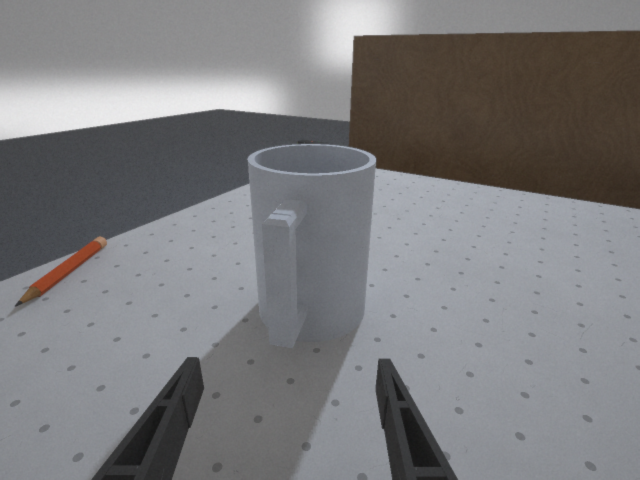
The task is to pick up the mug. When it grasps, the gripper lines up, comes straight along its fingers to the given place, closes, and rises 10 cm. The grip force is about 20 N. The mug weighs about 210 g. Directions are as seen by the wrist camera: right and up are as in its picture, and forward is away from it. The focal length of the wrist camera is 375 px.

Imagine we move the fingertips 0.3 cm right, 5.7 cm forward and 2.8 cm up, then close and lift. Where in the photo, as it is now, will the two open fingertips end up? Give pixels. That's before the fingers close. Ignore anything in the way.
[242, 279] and [366, 280]

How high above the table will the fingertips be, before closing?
4.4 cm

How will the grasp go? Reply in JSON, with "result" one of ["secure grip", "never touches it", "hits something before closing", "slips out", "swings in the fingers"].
{"result": "secure grip"}

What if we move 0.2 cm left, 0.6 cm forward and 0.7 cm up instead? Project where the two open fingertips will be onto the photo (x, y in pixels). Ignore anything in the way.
[200, 350] and [368, 351]

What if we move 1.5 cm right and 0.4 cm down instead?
[243, 384] and [418, 385]

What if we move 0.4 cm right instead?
[212, 373] and [387, 374]

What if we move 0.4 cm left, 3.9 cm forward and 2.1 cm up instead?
[218, 298] and [354, 299]

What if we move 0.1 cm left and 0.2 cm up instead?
[199, 367] and [373, 369]

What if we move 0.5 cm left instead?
[186, 373] and [361, 374]

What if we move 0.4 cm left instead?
[192, 373] and [367, 374]

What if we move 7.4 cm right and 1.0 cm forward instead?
[399, 364] and [561, 365]
